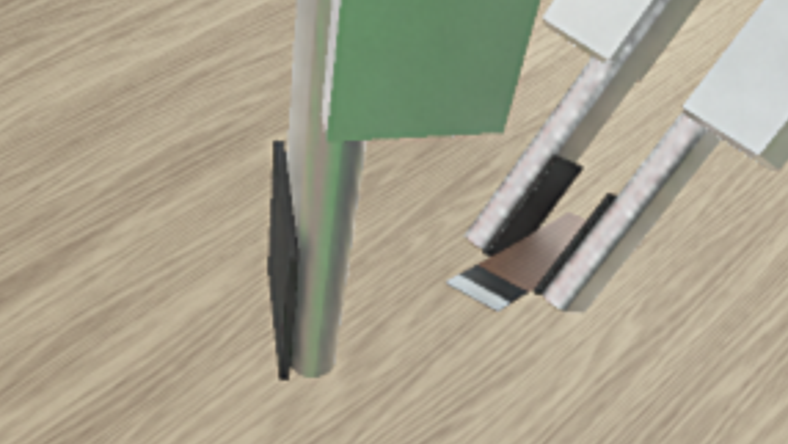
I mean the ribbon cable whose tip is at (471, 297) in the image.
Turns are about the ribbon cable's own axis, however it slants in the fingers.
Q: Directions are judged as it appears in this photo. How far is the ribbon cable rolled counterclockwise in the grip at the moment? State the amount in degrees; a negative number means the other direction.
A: 11

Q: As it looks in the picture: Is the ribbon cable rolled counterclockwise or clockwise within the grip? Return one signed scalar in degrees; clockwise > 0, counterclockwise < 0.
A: -11

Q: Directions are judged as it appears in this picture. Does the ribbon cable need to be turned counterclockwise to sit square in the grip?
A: no

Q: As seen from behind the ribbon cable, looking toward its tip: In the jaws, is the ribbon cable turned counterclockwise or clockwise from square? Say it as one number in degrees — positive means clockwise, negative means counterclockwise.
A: 11
